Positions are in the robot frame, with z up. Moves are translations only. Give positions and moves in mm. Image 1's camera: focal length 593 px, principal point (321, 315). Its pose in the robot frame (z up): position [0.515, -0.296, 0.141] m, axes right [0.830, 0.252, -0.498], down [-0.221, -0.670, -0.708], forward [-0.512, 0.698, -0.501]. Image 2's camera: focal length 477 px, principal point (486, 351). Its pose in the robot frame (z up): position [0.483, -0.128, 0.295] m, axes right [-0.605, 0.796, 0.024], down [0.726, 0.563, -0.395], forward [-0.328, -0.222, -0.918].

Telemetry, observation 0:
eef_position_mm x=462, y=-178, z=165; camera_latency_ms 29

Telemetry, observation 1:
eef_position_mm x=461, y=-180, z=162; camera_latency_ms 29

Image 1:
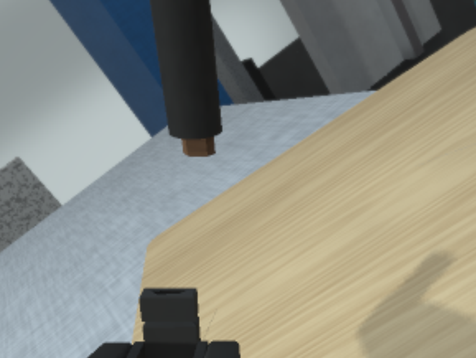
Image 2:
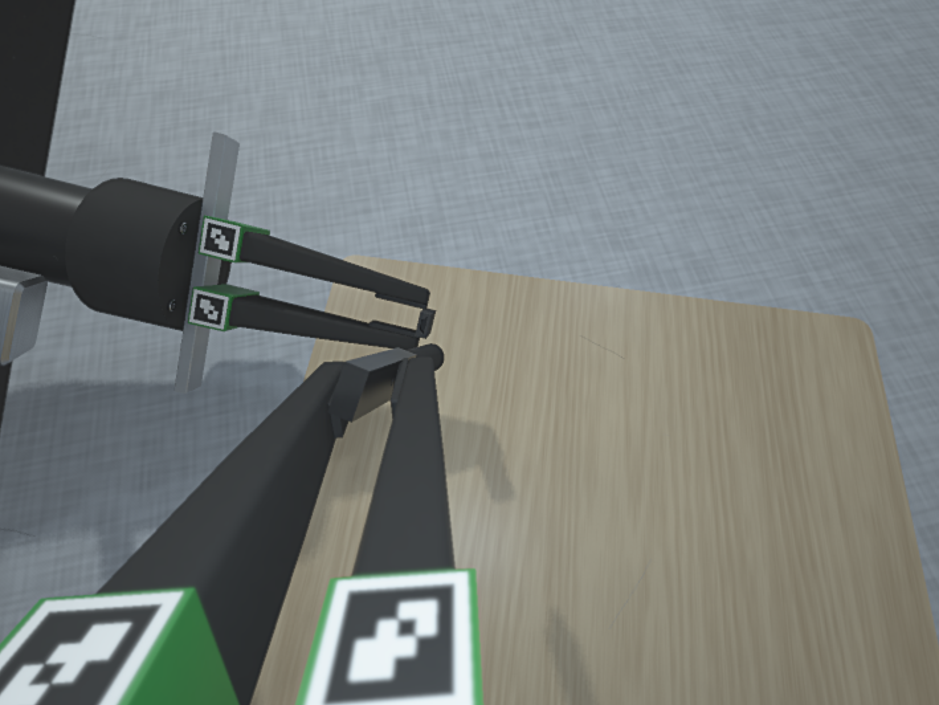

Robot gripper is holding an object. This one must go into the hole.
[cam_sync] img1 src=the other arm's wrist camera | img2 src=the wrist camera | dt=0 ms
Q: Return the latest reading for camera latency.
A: 29 ms

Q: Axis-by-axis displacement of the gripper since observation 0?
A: x=-1, y=-2, z=-3

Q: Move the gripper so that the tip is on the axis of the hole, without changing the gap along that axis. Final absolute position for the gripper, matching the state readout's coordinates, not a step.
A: x=459, y=-191, z=167

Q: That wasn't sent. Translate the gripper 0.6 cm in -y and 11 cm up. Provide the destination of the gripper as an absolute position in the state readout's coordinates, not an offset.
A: x=461, y=-186, z=272
